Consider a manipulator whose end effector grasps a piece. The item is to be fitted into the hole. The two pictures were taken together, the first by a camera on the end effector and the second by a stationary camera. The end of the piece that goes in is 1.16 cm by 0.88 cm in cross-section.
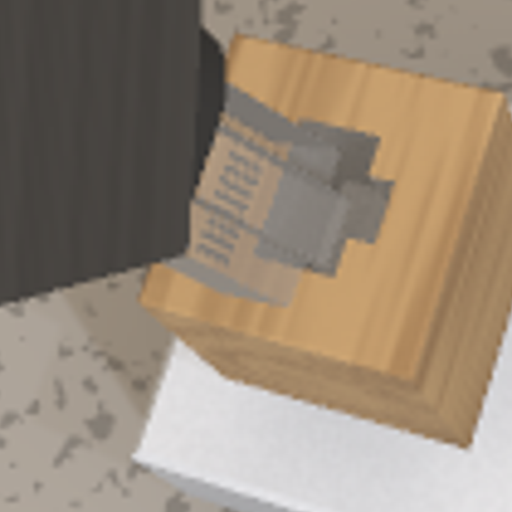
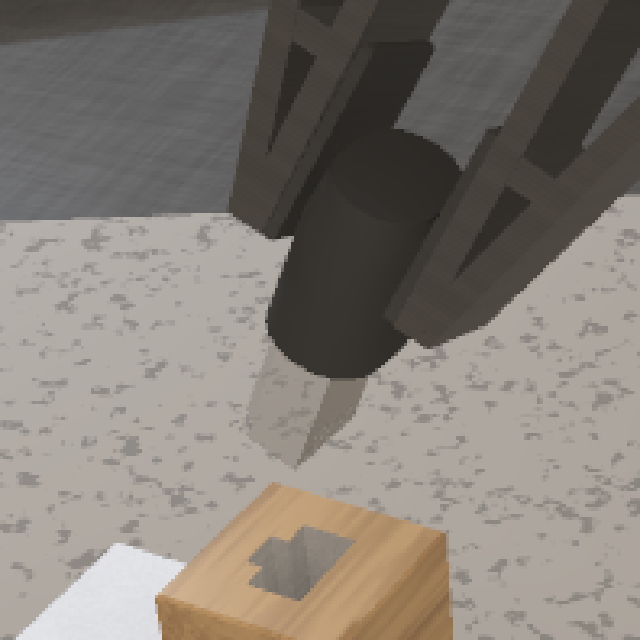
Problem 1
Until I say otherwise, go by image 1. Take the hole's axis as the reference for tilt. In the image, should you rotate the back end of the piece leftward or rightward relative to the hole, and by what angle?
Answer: Rightward, 22.6°
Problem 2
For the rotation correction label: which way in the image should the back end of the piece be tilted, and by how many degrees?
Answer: Right, 22.6°
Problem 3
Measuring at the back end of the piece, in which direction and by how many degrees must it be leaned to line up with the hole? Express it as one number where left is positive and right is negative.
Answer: -22.6°
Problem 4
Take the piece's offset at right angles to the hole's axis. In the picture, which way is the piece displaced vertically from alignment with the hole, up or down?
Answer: Down
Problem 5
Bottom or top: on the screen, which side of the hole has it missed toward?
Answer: bottom
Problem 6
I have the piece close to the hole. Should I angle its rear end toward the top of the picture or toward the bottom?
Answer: Bottom
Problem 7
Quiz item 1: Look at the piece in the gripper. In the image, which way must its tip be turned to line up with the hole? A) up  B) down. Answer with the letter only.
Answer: A
